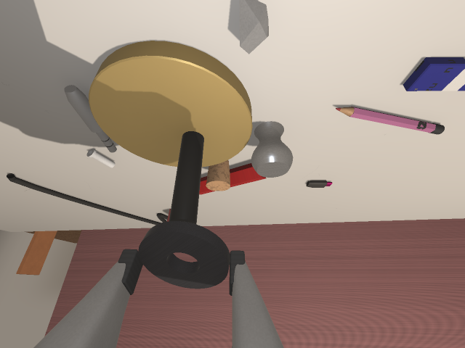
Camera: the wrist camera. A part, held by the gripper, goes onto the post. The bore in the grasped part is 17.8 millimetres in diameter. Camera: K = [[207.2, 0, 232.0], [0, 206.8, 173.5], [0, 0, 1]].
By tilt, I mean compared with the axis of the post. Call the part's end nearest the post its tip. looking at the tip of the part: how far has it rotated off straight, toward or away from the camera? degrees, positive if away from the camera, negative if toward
+27°
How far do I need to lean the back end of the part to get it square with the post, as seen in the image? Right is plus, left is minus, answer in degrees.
13°
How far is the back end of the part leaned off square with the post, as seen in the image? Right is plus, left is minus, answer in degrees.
-13°
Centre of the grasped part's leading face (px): (187, 252)
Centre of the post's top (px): (182, 222)
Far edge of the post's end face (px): (182, 226)
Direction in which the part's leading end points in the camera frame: [0.13, -0.54, 0.83]
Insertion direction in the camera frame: [0.01, -0.88, 0.48]
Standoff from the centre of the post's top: 16.3 mm
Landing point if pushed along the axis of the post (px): (190, 223)
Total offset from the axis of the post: 4.4 mm
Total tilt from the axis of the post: 29°
